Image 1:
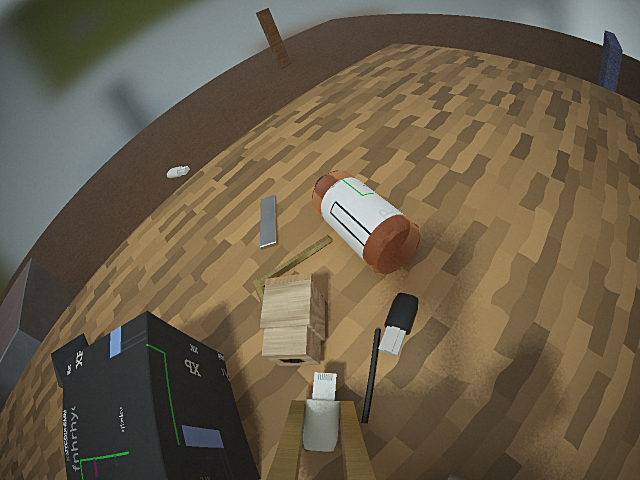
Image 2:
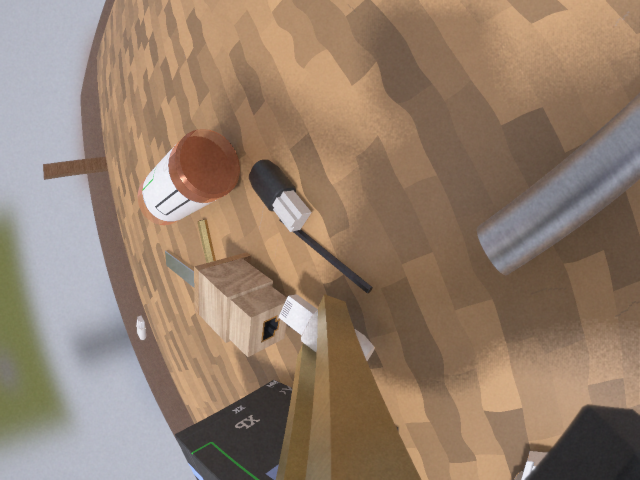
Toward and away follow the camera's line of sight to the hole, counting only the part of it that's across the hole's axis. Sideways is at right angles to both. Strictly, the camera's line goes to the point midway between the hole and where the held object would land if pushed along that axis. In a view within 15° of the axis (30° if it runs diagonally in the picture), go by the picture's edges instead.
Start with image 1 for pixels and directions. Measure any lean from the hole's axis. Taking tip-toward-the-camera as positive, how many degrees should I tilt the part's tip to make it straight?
-6 degrees
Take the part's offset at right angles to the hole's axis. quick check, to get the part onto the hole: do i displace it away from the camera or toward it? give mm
away from the camera, 5.1 mm
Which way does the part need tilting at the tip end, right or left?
Left
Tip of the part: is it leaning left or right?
Right.
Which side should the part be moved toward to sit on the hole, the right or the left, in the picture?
left
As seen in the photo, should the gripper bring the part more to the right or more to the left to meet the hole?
It should bring it more to the left.
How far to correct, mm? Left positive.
18.7 mm
